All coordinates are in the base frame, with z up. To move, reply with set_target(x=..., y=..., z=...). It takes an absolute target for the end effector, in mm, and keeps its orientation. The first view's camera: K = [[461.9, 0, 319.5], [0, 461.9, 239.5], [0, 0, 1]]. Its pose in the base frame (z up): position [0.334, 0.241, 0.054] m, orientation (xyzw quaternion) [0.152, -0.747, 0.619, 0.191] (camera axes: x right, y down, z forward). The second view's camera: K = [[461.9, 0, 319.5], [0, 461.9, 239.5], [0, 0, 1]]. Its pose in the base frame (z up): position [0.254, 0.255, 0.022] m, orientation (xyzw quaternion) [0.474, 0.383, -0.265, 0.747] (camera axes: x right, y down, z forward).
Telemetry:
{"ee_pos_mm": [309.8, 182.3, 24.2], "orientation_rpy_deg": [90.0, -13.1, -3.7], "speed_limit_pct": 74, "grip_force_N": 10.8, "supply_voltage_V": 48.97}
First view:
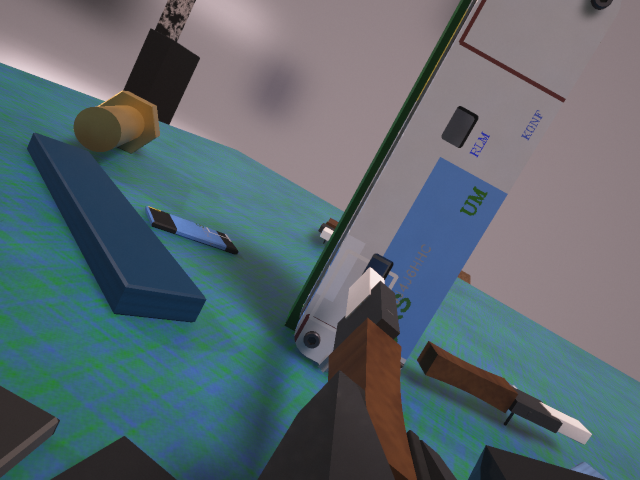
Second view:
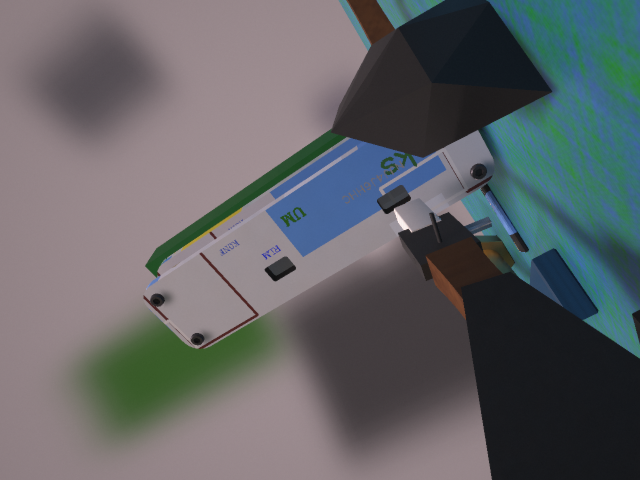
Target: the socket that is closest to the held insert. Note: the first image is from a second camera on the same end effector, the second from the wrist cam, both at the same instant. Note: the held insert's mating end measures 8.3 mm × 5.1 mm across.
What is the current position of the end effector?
[309.8, 182.3, 24.2]

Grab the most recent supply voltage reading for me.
48.97 V

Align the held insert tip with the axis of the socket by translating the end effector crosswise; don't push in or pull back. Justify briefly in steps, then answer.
Now at [309.8, 182.3, 24.2]
Move by [-2.1, 0.1, 2.6]
x: 309.8 - 2.1 = 307.7
y: 182.3 + 0.1 = 182.4
z: 24.2 + 2.6 = 26.8
Answer: set_target(x=307.7, y=182.4, z=26.8)
